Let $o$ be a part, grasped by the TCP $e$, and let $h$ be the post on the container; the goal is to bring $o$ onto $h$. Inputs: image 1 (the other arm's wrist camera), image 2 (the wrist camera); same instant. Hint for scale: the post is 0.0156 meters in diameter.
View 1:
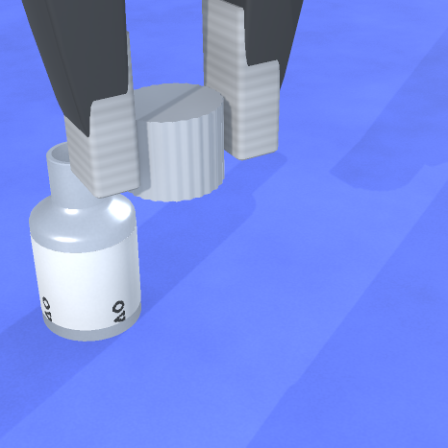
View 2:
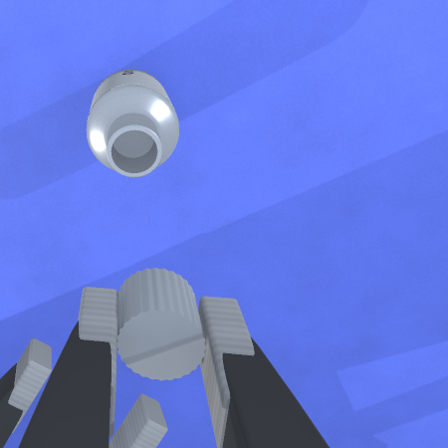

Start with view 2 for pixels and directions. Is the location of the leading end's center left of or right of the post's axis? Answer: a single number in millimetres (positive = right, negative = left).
+1.4

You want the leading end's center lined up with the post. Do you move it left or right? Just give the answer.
left

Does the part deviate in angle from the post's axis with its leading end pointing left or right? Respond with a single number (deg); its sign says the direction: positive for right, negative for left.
+1

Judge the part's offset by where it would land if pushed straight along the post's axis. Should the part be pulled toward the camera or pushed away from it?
pulled

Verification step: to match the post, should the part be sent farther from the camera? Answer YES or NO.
NO

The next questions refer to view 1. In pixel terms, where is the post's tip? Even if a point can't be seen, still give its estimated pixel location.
(75, 151)

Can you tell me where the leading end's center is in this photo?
(172, 177)

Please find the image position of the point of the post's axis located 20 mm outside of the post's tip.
(67, 78)

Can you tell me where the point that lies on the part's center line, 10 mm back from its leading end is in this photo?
(170, 134)

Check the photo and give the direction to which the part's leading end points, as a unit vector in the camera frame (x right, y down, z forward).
[0.08, 0.85, 0.52]

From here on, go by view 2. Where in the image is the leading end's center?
(156, 300)

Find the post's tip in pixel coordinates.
(134, 152)

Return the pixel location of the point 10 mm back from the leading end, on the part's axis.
(158, 325)

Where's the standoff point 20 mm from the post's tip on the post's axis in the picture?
(137, 181)

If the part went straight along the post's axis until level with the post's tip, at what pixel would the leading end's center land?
(153, 281)

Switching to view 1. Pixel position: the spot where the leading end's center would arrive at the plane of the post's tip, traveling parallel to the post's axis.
(173, 212)

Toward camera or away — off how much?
36.5 mm toward the camera.

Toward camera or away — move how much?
36.5 mm away from the camera.
